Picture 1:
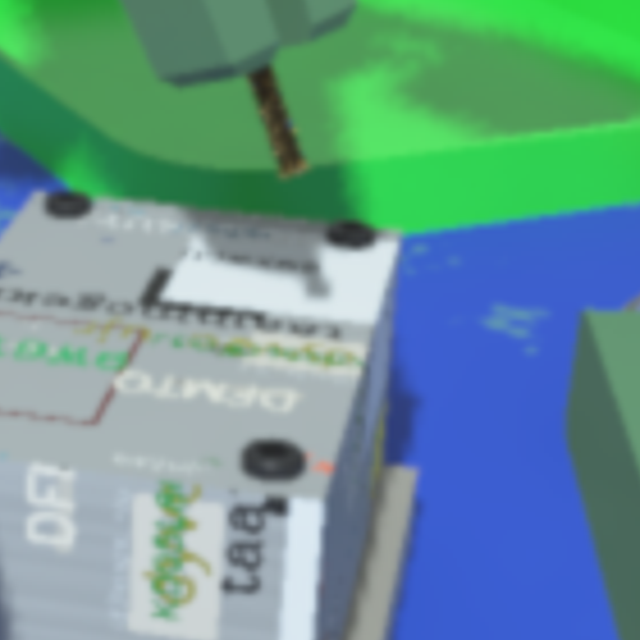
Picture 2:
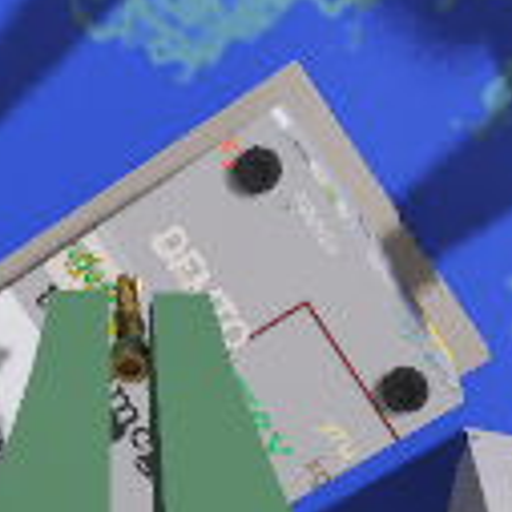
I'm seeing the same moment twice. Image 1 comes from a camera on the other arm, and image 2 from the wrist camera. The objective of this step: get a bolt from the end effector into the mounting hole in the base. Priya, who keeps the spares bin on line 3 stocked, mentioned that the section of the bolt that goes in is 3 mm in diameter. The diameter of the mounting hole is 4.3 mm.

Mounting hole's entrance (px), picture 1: (232, 347)
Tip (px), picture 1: (294, 171)
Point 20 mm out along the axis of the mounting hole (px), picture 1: (243, 167)
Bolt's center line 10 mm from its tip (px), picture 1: (260, 75)
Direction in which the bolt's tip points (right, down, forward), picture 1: [0.34, 0.91, 0.22]
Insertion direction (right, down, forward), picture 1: [-0.03, 0.92, 0.39]
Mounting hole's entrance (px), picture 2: (127, 329)
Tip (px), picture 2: (126, 283)
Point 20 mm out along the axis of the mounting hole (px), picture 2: (101, 359)
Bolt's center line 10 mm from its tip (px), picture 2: (128, 328)
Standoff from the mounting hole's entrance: 23.2 mm
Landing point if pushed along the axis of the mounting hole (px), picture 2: (155, 256)
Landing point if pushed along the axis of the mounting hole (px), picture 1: (279, 388)
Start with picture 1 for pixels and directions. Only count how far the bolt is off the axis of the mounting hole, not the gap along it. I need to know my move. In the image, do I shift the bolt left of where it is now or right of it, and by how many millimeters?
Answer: Left of it, 5.1 mm
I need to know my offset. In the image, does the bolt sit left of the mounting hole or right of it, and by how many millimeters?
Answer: Right of it, 5.1 mm
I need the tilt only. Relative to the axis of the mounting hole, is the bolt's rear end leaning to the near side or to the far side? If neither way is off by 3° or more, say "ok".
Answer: Far side
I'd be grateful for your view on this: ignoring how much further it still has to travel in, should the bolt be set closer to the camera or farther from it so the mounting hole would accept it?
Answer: farther
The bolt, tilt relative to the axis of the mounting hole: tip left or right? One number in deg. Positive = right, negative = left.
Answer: 23
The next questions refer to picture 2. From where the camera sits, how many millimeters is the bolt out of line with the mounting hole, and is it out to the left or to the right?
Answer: 3.6 mm, to the right
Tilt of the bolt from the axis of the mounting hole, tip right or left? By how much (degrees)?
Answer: Left, 10°
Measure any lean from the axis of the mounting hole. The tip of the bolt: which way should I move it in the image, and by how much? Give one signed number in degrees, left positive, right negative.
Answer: -10°
